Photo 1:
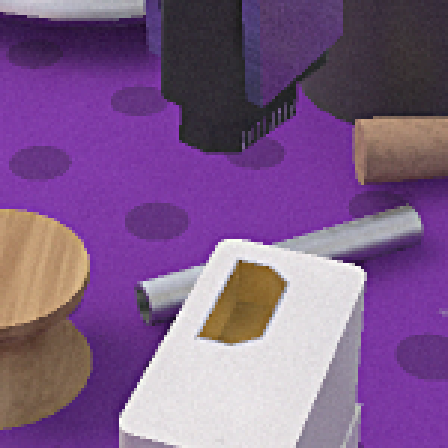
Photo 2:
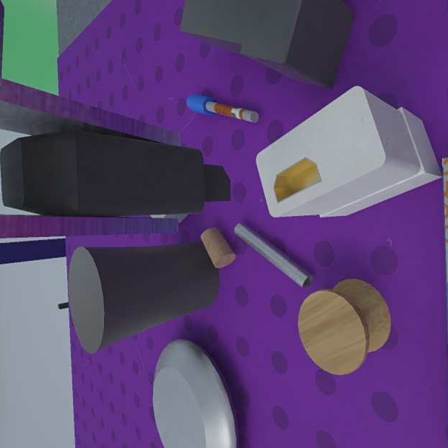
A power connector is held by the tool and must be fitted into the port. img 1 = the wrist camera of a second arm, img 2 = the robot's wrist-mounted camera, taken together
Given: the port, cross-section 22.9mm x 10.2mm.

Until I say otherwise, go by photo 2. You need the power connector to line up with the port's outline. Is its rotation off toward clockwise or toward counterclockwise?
It's off toward clockwise.
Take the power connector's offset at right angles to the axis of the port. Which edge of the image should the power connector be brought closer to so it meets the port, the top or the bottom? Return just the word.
top
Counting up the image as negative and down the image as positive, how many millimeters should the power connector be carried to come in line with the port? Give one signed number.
-4 mm
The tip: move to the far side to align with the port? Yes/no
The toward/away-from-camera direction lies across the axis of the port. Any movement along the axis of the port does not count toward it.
No
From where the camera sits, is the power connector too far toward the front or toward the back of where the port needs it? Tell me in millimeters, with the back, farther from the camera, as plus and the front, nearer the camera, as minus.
+2 mm
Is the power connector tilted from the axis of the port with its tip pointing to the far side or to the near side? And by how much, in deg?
0.0°
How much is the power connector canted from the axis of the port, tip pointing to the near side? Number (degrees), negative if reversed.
0.0
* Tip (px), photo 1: (244, 124)
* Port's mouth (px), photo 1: (246, 303)
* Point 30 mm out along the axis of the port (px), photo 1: (251, 163)
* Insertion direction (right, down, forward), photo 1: [-0.02, 0.86, 0.51]
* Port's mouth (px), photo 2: (294, 179)
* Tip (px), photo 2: (207, 184)
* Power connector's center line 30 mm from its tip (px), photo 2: (76, 178)
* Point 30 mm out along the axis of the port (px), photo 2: (226, 173)
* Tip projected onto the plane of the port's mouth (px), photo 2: (289, 188)
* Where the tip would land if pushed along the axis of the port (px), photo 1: (239, 288)
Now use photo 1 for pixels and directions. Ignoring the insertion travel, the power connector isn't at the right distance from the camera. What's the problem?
It's too far from the camera.
